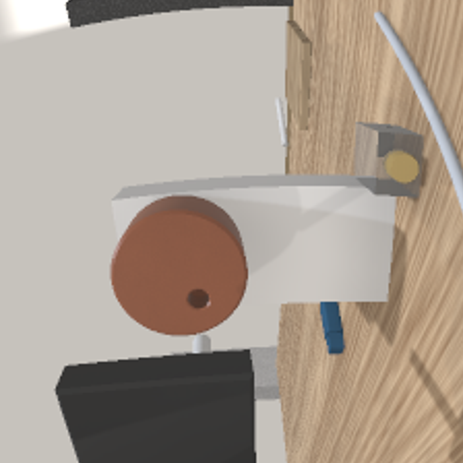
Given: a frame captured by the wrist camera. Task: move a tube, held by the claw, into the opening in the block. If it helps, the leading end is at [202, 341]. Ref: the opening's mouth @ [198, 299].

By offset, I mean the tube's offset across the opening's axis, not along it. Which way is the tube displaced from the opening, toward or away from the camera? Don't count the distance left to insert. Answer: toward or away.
away
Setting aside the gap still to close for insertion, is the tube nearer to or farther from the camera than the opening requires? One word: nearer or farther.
farther
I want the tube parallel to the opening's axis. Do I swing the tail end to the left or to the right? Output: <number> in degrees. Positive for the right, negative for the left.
-1
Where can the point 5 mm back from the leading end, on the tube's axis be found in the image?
[202, 348]
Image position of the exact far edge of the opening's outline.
[198, 309]
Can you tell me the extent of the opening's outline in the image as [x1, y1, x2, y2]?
[187, 289, 209, 309]
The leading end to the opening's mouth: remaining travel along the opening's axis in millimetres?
20.3 mm
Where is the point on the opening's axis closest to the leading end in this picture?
[197, 321]
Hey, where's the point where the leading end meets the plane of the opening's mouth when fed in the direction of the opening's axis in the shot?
[202, 318]
